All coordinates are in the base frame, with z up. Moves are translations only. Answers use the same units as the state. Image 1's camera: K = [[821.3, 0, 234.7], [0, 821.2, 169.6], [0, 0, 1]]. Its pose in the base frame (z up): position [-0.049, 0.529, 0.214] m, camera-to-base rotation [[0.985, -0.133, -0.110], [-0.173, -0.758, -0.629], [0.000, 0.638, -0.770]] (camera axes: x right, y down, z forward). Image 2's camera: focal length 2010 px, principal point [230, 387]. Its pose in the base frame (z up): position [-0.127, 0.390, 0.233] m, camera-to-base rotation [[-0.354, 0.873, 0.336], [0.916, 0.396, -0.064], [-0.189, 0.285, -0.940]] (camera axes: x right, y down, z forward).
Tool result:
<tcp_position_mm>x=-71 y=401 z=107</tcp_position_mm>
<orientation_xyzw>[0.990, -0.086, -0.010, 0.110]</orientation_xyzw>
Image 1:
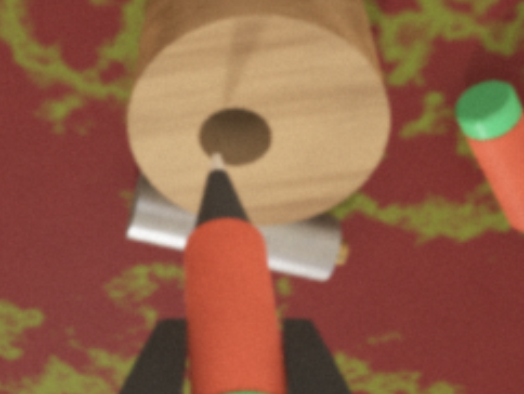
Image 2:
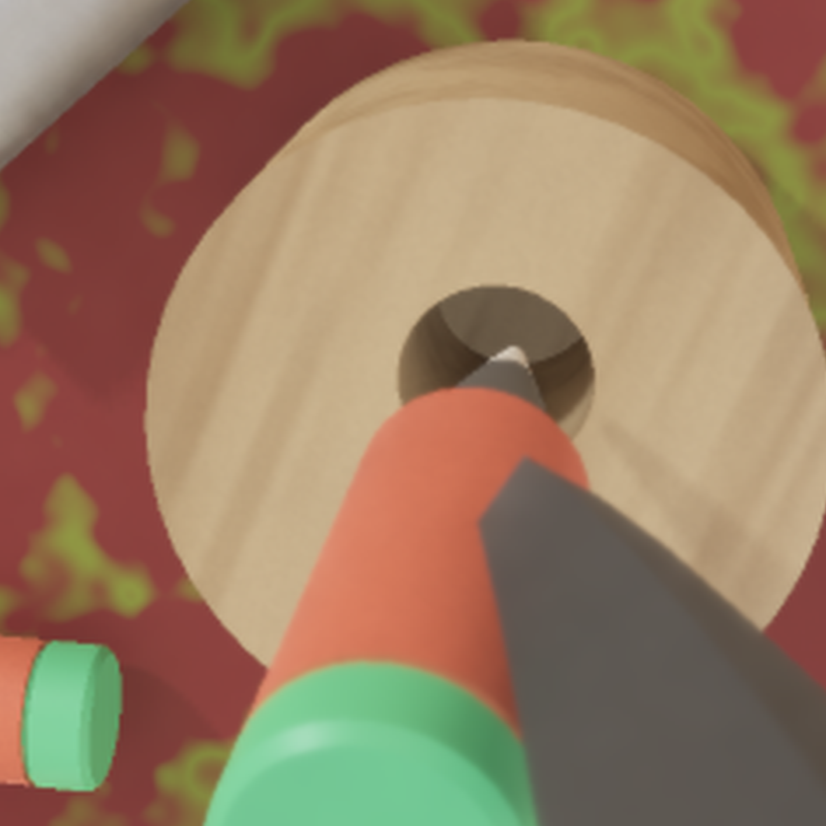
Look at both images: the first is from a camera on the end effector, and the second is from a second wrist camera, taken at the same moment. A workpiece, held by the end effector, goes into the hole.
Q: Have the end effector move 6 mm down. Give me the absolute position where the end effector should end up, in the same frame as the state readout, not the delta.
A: x=-71 y=401 z=101
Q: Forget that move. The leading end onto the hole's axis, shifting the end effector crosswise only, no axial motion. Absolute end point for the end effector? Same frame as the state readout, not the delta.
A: x=-66 y=401 z=107
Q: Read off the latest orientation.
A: [0.990, -0.086, -0.010, 0.110]
